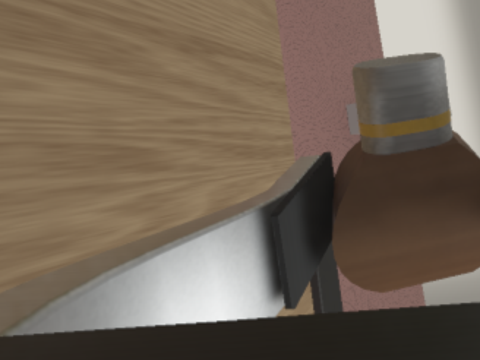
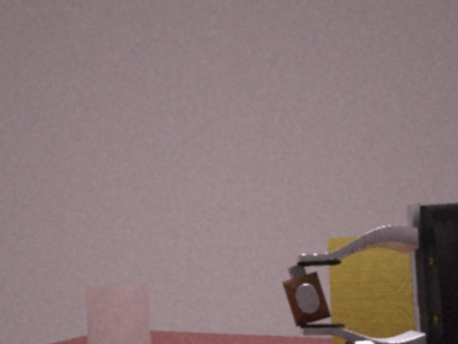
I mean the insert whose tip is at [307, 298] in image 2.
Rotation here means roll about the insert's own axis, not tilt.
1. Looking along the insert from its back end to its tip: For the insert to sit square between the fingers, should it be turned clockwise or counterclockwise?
counterclockwise
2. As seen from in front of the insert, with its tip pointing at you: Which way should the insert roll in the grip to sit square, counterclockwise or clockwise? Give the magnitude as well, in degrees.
clockwise, 15°
